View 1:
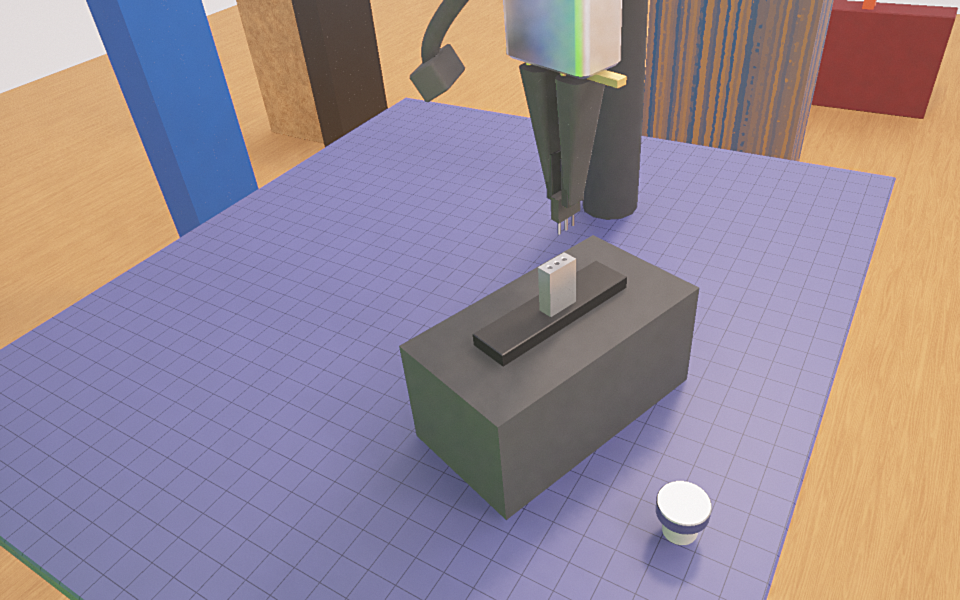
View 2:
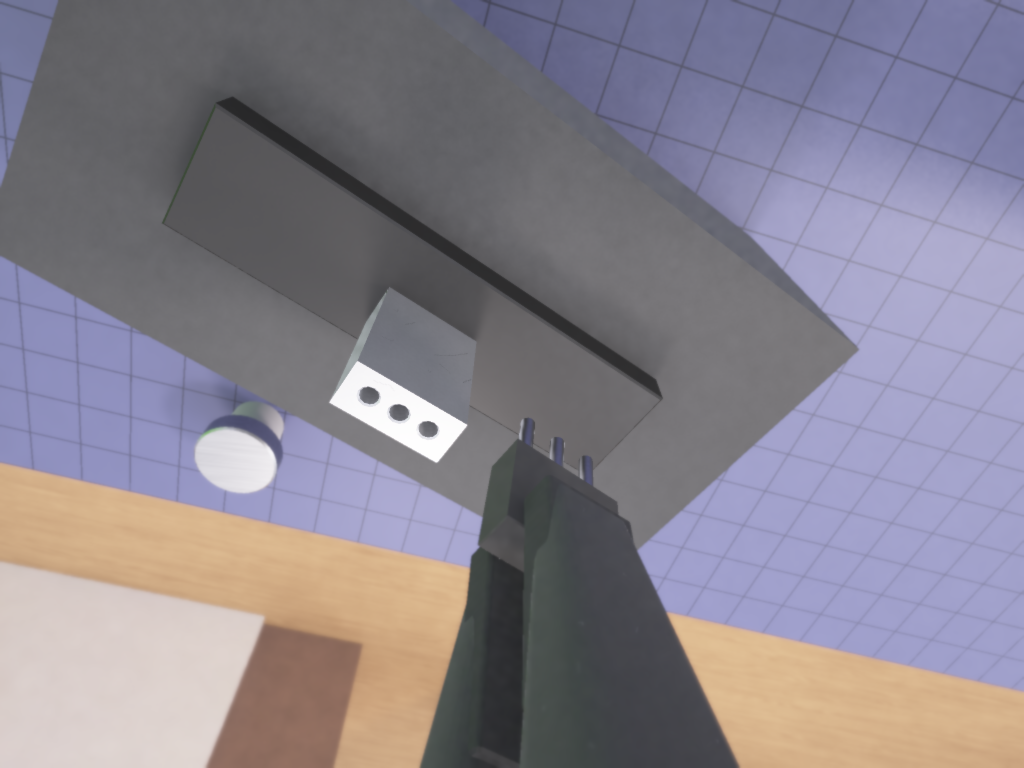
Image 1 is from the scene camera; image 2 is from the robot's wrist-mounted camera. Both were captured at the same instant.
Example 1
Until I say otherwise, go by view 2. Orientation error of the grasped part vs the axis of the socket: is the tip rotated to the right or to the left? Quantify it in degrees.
right, 5 degrees
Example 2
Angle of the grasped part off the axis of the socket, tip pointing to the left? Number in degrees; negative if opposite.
-5
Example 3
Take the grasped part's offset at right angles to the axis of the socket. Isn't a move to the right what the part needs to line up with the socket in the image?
No
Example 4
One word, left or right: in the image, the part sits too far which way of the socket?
right
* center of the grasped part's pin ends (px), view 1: [565, 229]
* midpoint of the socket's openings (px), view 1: [557, 263]
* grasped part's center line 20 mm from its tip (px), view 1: [565, 209]
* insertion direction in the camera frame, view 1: [0.08, 0.79, 0.61]
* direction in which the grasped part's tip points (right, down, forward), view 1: [0.09, 0.74, 0.67]
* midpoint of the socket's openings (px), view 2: [398, 413]
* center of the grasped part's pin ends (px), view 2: [557, 442]
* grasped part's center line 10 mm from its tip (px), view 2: [555, 470]
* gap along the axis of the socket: 9.4 mm
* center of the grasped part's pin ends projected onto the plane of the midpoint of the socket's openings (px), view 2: [555, 419]
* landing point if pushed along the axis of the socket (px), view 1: [566, 238]
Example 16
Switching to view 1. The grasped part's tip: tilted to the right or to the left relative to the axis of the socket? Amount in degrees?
0 degrees
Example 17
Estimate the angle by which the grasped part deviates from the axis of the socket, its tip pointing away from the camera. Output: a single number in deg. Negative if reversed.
5
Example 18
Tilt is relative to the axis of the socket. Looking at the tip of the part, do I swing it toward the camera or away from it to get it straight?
Toward
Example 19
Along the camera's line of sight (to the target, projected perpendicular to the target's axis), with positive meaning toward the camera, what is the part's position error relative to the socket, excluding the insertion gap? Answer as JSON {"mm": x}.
{"mm": -35.6}
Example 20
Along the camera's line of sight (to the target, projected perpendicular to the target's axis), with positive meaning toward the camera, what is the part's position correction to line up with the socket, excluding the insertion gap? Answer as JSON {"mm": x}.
{"mm": 35.6}
